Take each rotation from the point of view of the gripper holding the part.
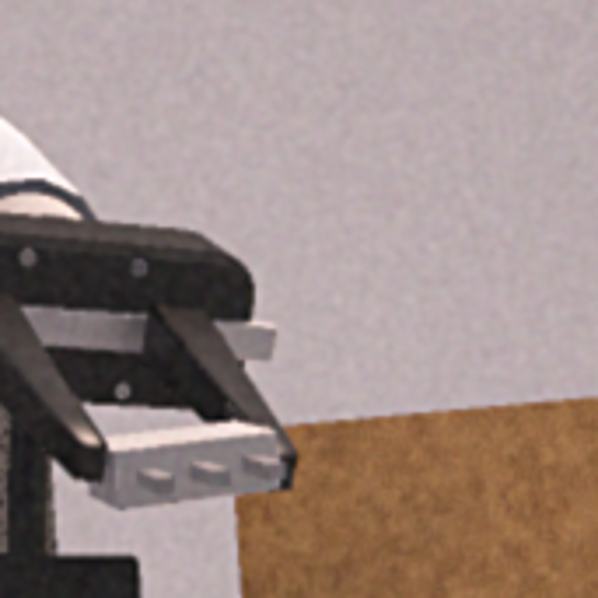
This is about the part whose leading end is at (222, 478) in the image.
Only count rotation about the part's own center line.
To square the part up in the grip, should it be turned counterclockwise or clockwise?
counterclockwise
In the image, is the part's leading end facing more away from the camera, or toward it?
toward
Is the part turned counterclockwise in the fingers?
no
